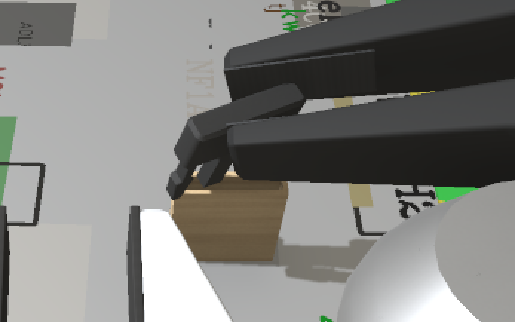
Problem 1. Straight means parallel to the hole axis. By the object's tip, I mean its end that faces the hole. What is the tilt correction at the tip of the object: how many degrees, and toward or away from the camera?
5° toward the camera
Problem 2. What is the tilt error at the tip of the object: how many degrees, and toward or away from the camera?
5° away from the camera
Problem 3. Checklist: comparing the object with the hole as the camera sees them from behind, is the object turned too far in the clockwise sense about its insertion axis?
No
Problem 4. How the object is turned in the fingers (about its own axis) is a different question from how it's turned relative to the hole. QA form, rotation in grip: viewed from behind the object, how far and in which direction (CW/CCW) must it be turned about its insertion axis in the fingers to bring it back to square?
28° CW
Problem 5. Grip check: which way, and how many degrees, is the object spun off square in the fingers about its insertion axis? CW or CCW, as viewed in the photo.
CCW 28°
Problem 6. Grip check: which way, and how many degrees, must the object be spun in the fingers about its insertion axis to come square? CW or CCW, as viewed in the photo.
CW 28°
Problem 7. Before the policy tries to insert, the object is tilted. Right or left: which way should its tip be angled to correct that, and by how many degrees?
Right, 12 degrees
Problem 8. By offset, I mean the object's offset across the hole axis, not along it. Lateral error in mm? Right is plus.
-6.1 mm
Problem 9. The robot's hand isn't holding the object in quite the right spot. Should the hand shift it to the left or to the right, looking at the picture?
It should shift it to the right.
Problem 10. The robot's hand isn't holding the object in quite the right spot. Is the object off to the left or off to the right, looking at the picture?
It's off to the left.
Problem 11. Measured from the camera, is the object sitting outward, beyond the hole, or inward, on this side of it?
Inward
